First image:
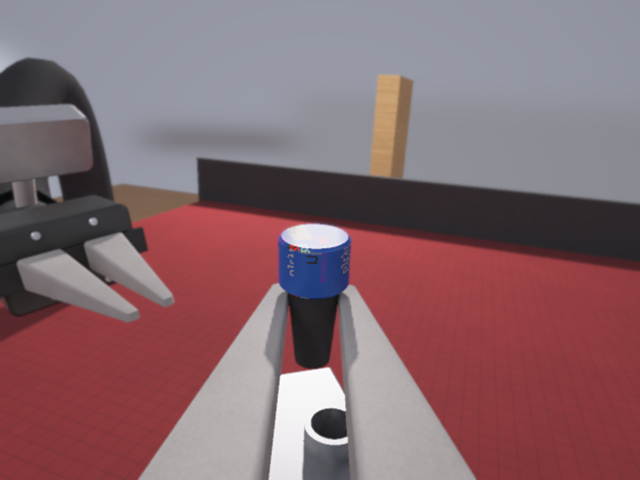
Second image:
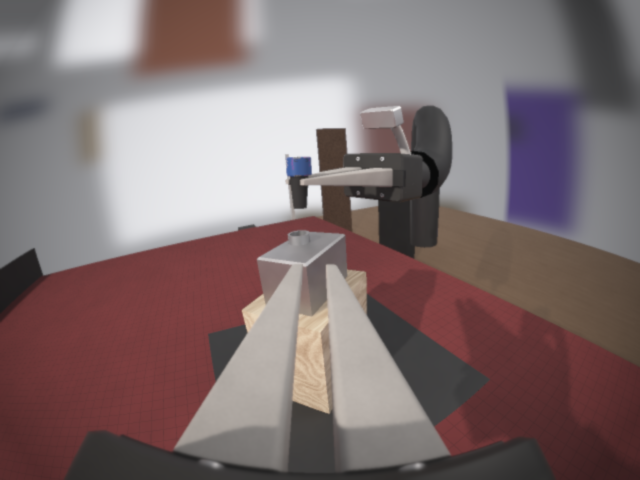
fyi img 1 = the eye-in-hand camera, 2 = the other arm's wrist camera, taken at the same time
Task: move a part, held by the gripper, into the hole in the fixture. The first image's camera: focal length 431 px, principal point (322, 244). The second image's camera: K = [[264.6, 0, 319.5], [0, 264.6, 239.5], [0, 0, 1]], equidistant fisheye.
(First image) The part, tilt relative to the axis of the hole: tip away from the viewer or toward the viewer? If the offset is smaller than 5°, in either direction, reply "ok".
ok
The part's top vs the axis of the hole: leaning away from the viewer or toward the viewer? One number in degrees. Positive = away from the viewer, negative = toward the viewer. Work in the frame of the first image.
-4
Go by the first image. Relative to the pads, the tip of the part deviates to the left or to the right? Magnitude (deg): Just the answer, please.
0°
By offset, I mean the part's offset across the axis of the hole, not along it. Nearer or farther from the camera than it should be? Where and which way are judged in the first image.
farther
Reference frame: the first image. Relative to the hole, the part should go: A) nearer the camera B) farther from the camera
A
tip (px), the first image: (312, 357)
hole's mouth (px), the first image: (332, 422)
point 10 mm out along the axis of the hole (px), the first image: (334, 399)
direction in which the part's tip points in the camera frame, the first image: [-0.03, 0.93, 0.38]
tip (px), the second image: (300, 207)
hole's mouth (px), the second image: (298, 233)
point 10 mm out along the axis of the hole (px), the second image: (297, 223)
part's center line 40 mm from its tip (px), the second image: (298, 162)
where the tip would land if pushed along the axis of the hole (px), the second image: (303, 235)
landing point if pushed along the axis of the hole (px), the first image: (309, 418)
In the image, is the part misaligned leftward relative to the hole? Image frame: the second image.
No
